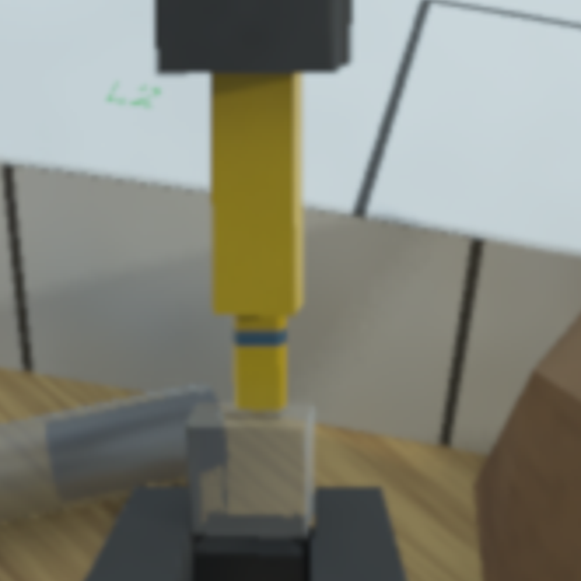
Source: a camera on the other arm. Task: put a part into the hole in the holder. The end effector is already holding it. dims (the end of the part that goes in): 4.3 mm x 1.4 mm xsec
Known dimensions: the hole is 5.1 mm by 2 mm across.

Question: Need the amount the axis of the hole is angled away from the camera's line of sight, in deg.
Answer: 72 degrees
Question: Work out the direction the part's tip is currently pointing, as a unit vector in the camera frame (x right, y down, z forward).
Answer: [0.00, 0.93, 0.37]
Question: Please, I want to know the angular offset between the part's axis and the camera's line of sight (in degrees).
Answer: 74 degrees
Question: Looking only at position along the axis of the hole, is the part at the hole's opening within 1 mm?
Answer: yes
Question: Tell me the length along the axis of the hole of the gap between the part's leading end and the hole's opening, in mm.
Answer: 0 mm
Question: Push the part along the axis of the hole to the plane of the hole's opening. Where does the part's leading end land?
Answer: [259, 410]
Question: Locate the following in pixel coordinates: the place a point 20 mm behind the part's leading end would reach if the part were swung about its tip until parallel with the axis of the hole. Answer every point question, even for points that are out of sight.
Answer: [255, 160]
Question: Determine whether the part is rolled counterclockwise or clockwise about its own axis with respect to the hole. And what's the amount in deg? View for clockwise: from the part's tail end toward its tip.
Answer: Can't tell exactly from this view: probably between 6 degrees clockwise and 24 degrees counterclockwise. A closer look or another angle would help.
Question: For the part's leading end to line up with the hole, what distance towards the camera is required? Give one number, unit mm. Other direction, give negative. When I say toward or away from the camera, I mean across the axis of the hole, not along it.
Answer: 1
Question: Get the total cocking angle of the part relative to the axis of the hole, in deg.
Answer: 2 degrees
